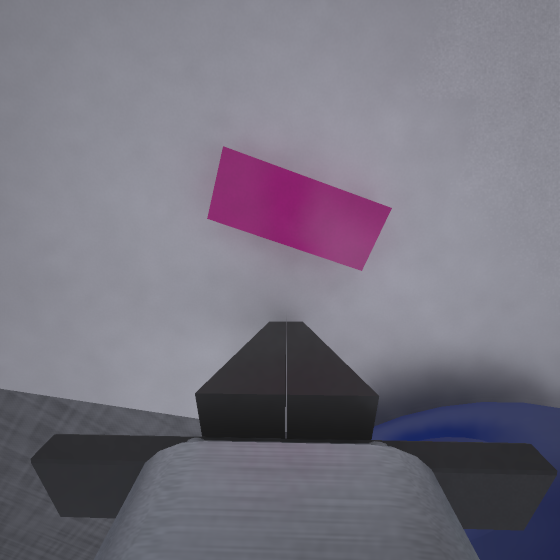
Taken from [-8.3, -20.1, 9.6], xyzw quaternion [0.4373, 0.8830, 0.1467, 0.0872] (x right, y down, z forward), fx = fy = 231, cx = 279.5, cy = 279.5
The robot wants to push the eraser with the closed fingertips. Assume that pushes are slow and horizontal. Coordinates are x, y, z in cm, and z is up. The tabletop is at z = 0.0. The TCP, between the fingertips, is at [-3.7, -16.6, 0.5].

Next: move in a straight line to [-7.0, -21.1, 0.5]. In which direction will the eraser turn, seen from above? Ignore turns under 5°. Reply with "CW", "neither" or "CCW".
CW
